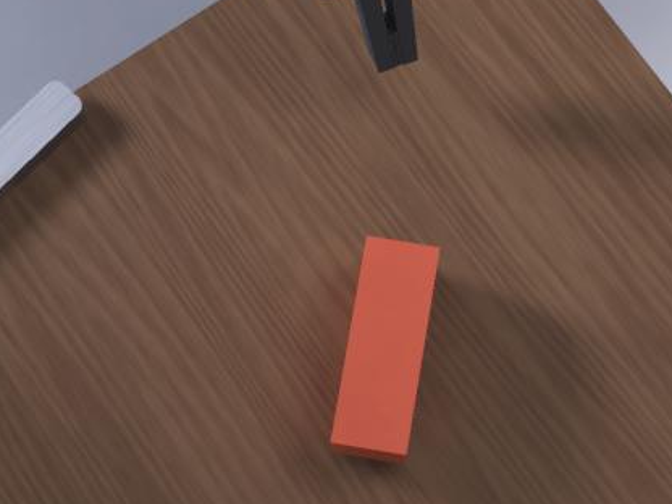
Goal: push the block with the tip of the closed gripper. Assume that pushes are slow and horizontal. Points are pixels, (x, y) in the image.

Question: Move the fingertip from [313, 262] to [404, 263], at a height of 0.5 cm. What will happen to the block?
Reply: It slides, and turns clockwise by about 25° (seen from above).
